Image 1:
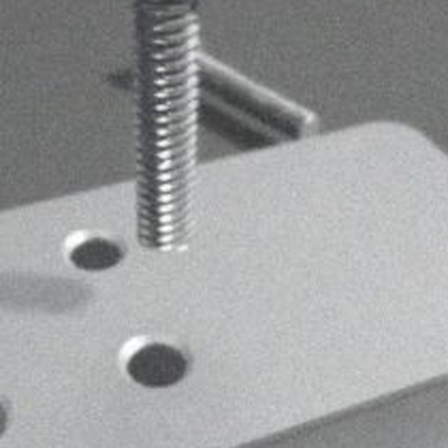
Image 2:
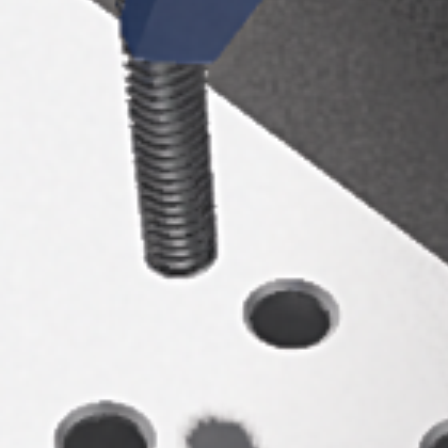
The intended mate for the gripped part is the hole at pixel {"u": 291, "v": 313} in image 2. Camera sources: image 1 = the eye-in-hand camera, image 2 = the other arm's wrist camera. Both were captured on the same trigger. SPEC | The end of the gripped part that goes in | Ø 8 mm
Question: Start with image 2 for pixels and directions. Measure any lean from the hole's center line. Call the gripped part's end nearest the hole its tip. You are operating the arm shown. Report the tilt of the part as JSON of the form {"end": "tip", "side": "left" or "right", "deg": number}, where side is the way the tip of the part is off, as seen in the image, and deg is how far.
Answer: {"end": "tip", "side": "right", "deg": 3.8}
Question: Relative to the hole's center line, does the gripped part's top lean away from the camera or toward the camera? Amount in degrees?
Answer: 1.6° toward
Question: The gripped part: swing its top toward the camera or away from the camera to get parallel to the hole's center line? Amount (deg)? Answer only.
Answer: 1.6° away
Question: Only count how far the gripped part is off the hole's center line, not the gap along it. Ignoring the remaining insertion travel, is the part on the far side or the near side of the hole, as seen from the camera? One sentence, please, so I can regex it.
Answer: It is on the near side.
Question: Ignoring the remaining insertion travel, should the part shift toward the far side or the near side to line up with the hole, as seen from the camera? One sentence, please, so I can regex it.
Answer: It should shift toward the far side.
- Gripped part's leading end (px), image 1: [164, 238]
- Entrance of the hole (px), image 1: [156, 360]
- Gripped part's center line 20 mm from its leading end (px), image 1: [164, 102]
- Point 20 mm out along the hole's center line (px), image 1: [155, 248]
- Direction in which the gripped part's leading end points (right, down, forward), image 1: [0.00, 0.75, 0.66]
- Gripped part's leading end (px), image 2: [180, 253]
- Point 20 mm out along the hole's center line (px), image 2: [298, 175]
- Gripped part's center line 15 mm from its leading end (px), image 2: [171, 147]
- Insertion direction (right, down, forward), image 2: [0.00, 0.72, 0.69]
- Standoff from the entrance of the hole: 11.8 mm
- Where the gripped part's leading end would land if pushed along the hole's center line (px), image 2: [180, 333]
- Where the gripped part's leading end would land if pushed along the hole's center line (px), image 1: [164, 301]
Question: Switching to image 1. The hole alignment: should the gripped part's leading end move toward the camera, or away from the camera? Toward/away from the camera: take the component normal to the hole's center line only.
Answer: Toward
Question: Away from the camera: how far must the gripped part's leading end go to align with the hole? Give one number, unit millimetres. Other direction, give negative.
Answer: -11.8
